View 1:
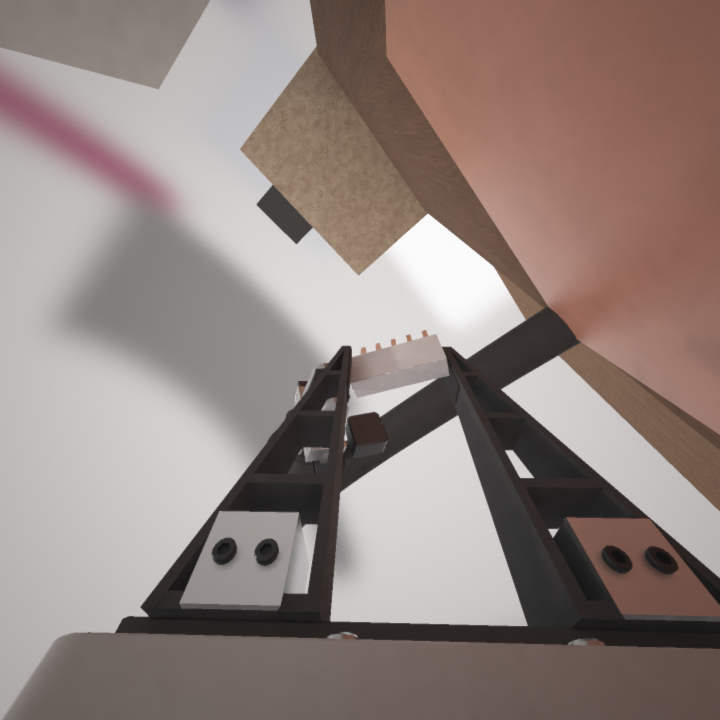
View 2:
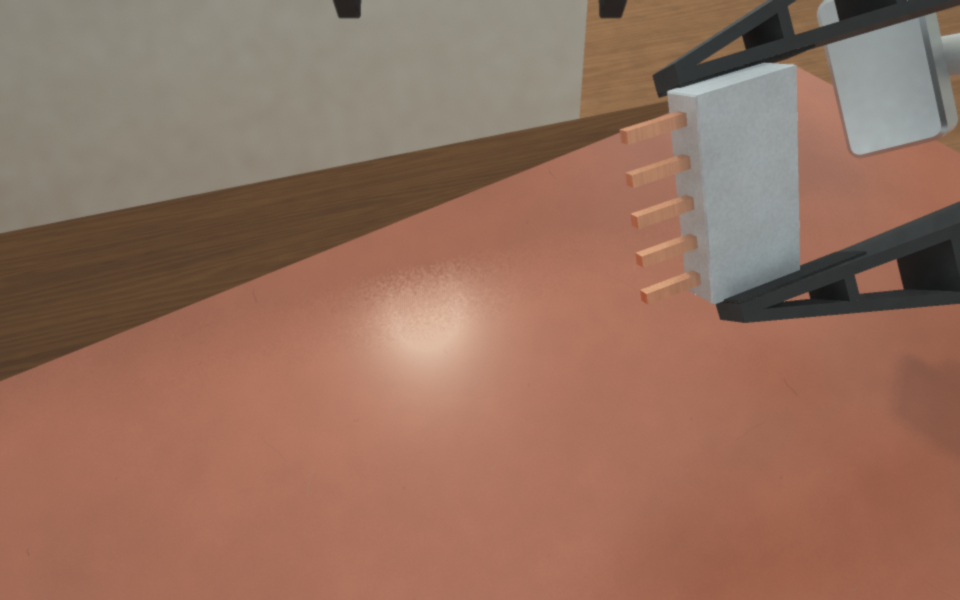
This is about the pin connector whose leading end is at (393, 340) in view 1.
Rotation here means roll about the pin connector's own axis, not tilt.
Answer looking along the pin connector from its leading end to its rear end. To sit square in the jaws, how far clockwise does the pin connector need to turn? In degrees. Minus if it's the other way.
-18.3
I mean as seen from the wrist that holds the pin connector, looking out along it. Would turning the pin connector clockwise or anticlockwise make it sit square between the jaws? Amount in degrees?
Clockwise, 18.3 degrees
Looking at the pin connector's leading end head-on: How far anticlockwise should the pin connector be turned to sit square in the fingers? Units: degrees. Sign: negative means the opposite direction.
18.3
